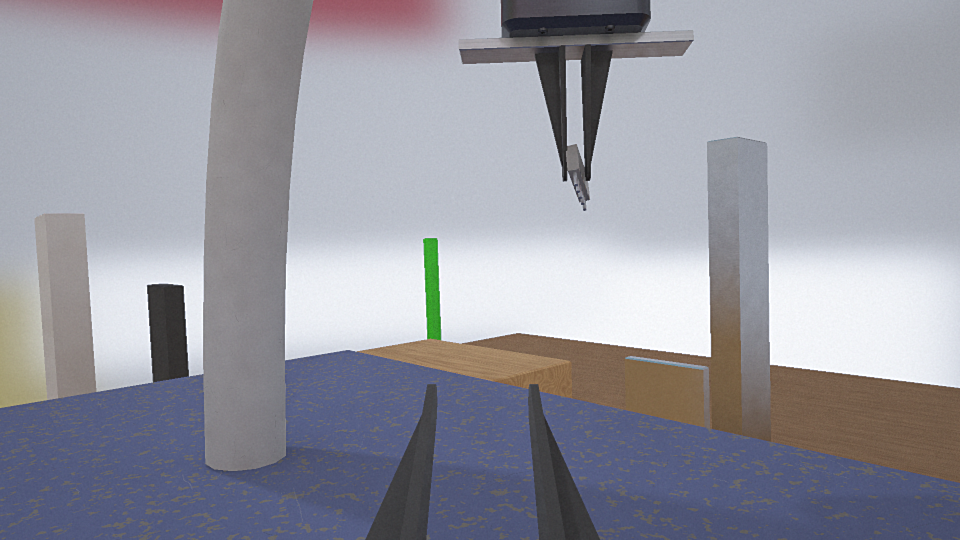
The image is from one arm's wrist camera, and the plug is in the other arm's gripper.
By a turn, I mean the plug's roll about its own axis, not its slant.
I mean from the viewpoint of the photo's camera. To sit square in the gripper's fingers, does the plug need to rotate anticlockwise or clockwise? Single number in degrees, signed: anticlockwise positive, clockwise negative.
-18
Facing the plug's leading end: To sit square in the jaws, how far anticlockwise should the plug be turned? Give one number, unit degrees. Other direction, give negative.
-18
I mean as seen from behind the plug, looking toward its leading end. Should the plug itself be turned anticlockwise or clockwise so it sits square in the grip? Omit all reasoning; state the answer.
anticlockwise
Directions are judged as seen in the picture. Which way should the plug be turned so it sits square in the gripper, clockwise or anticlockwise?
clockwise
